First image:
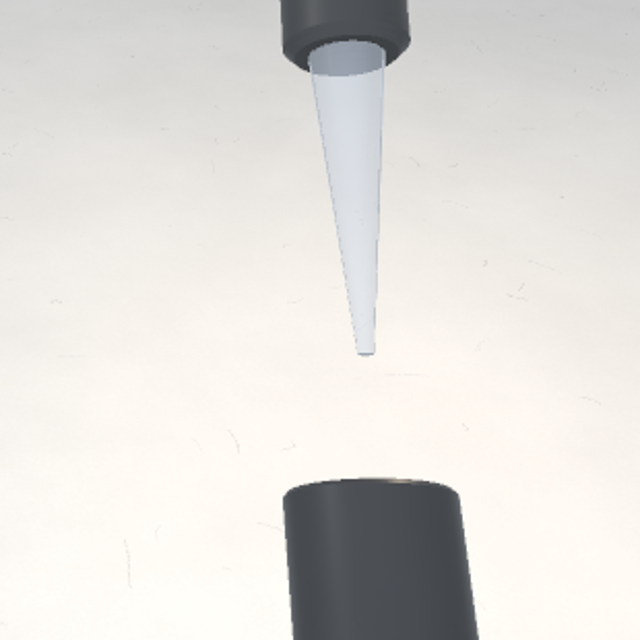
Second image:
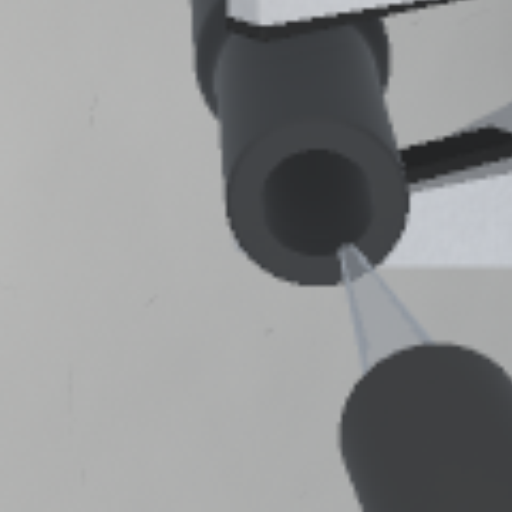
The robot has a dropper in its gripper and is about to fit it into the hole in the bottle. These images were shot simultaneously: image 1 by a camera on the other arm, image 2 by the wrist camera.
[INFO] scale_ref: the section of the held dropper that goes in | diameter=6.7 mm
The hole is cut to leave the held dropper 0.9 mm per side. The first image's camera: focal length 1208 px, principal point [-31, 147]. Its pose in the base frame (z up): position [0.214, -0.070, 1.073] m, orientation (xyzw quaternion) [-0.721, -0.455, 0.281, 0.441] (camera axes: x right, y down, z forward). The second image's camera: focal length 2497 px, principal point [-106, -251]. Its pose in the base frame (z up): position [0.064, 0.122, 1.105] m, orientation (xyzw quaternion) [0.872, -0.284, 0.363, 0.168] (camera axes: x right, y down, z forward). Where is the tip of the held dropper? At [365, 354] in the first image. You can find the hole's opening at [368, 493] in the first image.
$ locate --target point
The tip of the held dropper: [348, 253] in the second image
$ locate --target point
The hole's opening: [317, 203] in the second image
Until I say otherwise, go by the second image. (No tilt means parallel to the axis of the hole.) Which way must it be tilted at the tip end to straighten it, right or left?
right
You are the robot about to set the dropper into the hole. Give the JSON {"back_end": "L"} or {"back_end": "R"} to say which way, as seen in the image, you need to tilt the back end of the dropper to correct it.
{"back_end": "L"}
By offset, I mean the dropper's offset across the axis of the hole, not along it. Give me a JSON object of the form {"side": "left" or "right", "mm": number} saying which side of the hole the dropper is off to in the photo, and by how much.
{"side": "right", "mm": 1.6}
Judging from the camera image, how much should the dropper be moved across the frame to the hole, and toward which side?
1.6 mm toward the left
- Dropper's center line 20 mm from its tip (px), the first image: [351, 130]
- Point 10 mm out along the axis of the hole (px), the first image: [355, 371]
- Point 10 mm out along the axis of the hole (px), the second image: [326, 255]
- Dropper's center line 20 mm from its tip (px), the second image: [406, 373]
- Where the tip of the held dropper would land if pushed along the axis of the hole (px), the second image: [337, 195]
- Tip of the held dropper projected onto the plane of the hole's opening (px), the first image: [380, 489]
